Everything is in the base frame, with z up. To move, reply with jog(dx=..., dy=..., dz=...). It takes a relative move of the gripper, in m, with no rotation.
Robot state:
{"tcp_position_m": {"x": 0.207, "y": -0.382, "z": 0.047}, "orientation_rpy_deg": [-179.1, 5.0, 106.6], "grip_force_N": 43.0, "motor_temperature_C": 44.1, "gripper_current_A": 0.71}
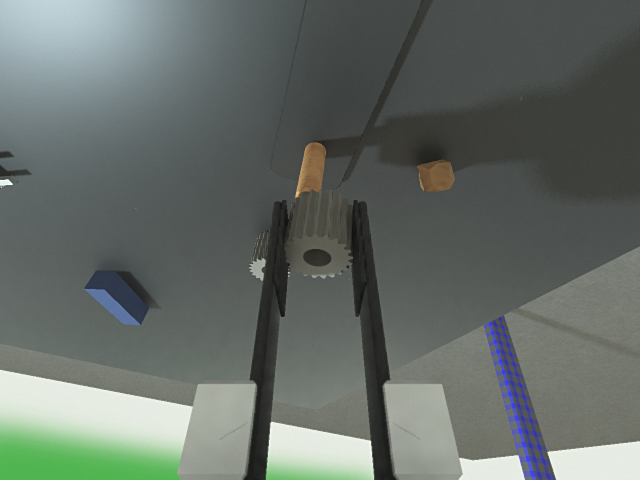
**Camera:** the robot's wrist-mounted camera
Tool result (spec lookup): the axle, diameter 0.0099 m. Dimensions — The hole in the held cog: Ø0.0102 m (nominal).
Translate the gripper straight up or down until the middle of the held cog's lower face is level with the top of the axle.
jog(dx=0.000, dy=0.000, dz=-0.002)

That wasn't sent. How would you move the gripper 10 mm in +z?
jog(dx=0.000, dy=0.000, dz=0.010)
